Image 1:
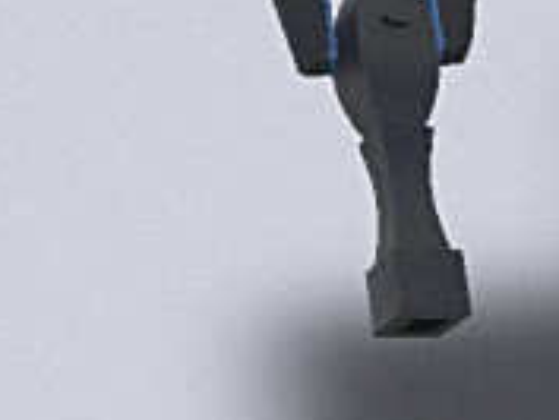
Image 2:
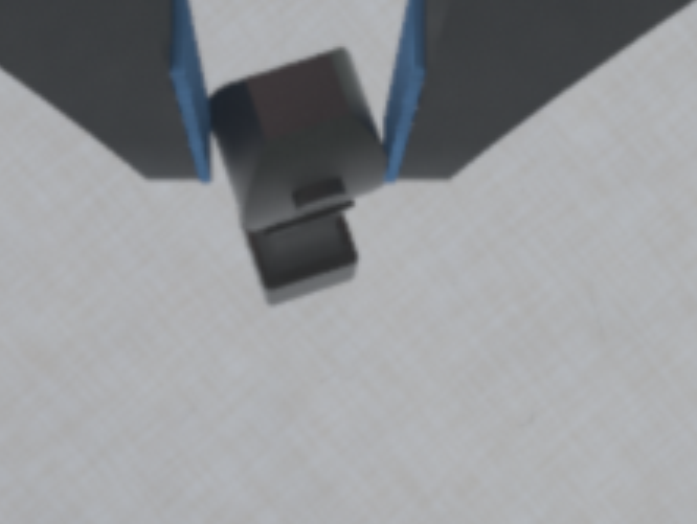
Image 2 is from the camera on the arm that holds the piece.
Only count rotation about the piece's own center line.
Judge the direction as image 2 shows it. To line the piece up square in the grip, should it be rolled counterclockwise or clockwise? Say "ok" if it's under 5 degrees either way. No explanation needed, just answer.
clockwise
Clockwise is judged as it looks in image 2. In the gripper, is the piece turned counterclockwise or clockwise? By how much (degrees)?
19 degrees counterclockwise
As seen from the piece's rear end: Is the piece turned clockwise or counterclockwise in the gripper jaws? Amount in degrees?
19 degrees counterclockwise
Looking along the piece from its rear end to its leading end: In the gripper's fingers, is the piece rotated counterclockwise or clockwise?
counterclockwise
